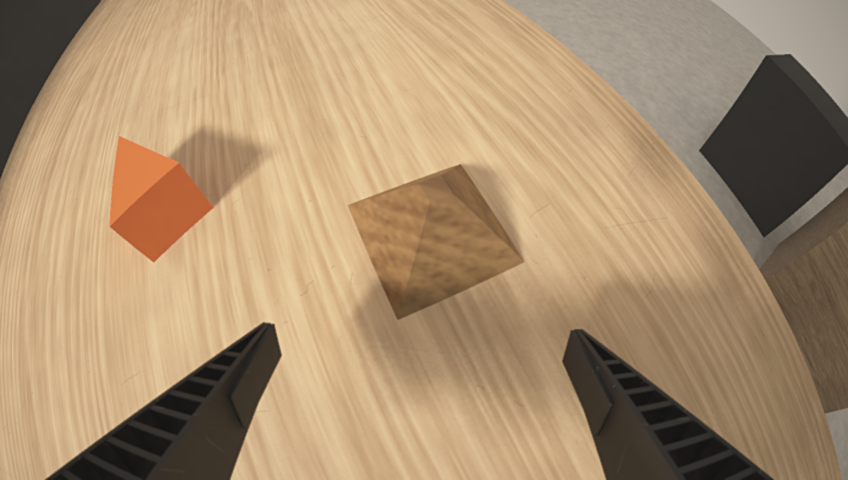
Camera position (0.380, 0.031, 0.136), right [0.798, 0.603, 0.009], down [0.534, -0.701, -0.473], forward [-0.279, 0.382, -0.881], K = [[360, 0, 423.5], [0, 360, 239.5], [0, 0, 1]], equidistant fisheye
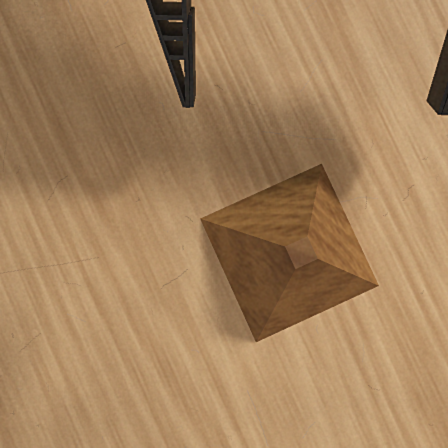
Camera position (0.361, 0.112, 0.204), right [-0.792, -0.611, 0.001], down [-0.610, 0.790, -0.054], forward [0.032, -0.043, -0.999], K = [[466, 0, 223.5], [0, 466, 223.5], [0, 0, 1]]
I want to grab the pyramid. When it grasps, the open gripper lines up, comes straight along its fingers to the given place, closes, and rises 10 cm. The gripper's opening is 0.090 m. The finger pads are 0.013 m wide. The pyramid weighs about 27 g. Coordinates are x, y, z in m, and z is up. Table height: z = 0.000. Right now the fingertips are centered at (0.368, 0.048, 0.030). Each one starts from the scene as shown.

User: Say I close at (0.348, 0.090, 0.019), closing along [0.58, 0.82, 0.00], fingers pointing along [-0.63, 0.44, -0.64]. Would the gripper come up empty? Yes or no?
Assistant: Yes

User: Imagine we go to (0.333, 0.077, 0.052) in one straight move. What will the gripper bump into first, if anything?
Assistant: Nothing

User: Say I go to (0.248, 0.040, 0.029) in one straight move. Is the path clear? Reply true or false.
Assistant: false

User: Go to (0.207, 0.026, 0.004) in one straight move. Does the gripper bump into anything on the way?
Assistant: Yes.

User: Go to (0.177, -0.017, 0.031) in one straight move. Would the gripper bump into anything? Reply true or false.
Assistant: true
